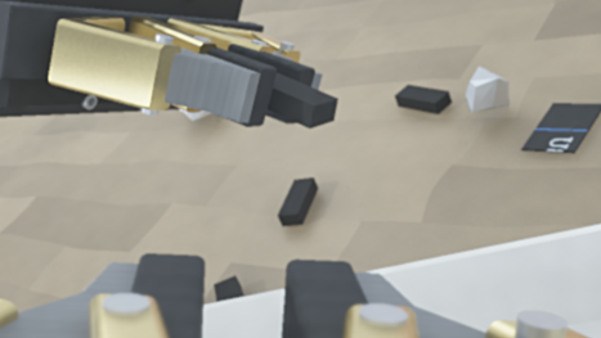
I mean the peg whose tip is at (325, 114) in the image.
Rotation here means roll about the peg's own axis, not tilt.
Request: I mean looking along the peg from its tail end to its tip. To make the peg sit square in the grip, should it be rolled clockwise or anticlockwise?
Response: Anticlockwise
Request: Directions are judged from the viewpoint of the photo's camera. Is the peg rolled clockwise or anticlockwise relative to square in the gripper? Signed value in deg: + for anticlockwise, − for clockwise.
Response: 12
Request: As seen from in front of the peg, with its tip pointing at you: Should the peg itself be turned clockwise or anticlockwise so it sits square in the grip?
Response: Clockwise
